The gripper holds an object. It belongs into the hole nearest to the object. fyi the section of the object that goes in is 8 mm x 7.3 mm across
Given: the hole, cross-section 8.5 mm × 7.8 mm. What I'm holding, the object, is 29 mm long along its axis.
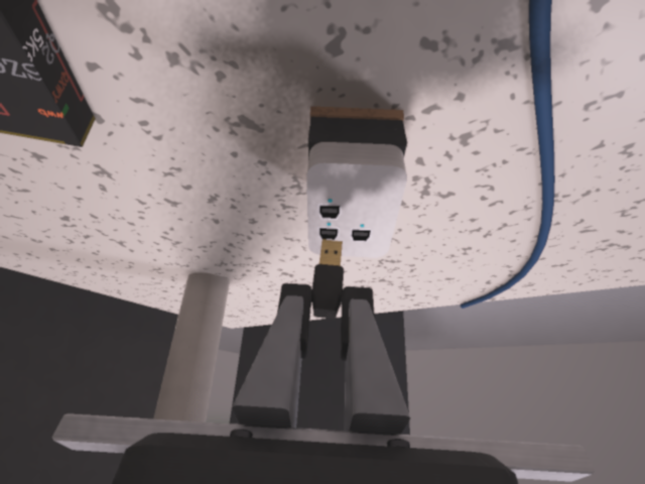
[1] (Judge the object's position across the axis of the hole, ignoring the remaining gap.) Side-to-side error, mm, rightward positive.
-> 1.6 mm
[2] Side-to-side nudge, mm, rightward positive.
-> -1.6 mm
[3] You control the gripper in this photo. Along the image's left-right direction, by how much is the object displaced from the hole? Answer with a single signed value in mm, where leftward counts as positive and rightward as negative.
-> -1.6 mm
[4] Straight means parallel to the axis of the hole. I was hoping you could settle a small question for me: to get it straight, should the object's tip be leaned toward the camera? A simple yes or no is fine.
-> No
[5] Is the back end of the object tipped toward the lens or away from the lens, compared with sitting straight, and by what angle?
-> Away from the lens, 5°
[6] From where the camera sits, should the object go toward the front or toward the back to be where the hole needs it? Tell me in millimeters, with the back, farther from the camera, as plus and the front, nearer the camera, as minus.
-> -1.0 mm
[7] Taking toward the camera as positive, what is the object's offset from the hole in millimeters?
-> -1.0 mm
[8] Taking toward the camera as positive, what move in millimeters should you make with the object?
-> 1.0 mm
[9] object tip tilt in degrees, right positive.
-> 3
